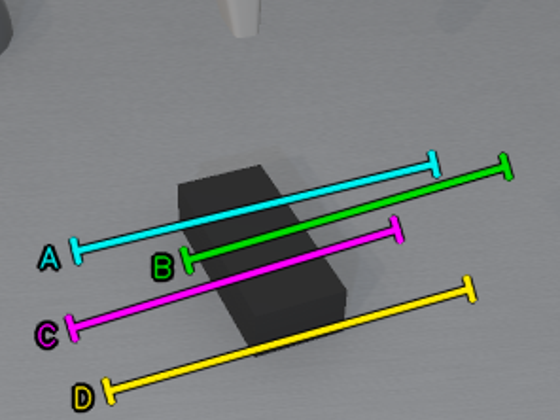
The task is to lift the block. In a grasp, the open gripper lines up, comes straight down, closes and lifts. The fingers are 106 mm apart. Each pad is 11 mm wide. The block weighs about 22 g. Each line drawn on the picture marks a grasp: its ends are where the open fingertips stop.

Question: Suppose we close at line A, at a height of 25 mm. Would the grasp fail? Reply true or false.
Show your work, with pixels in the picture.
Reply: Open fingertips: (75, 251) and (434, 164)
Way in: clear.
Between the pads: nothing. They close 10 mm short of it.
Answer: true
